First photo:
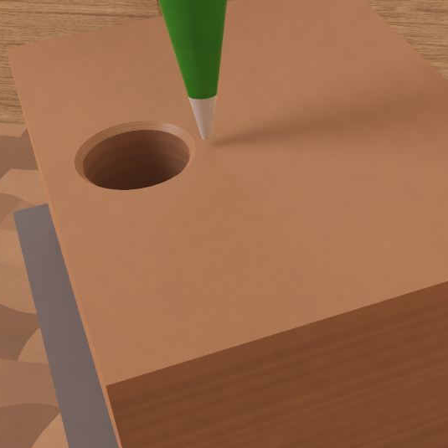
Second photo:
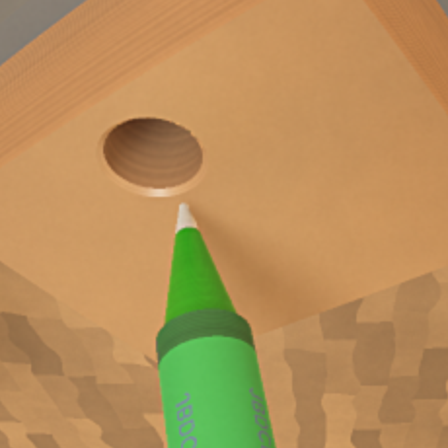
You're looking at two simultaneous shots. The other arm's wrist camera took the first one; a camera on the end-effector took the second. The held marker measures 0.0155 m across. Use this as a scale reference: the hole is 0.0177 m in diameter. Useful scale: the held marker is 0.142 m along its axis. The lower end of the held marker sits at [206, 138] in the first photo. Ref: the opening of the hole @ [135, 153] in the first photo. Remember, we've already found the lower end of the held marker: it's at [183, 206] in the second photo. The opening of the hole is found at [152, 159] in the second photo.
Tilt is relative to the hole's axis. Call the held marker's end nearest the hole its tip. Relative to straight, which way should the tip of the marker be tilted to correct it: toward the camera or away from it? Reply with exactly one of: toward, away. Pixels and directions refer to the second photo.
toward
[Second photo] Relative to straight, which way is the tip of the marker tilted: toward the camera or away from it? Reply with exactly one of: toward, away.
away
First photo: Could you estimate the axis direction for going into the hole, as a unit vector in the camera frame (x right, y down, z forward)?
[0.05, 0.77, 0.64]
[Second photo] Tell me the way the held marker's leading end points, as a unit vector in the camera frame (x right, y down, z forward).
[-0.19, -0.75, 0.64]
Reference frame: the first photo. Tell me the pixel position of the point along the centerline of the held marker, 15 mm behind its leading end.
[198, 48]
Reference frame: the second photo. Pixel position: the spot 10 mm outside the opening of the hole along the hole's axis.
[144, 202]
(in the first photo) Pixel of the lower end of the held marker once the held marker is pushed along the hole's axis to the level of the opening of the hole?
[207, 144]
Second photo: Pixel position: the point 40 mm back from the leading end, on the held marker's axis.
[212, 392]
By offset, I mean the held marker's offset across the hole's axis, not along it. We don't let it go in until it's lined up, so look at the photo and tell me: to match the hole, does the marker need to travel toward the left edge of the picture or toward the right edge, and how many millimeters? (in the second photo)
Toward the left edge, 6.9 mm
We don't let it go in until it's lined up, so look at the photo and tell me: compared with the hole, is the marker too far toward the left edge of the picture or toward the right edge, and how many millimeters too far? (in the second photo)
Toward the right edge, 6.9 mm
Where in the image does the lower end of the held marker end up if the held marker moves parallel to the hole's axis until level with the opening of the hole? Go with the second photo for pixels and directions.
[184, 201]
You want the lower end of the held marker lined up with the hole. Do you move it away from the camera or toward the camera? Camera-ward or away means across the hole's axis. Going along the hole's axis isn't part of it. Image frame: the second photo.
toward
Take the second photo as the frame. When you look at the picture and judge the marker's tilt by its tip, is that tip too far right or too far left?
The tip is too far left.
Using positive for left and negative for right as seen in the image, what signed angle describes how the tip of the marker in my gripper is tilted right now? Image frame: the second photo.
11°
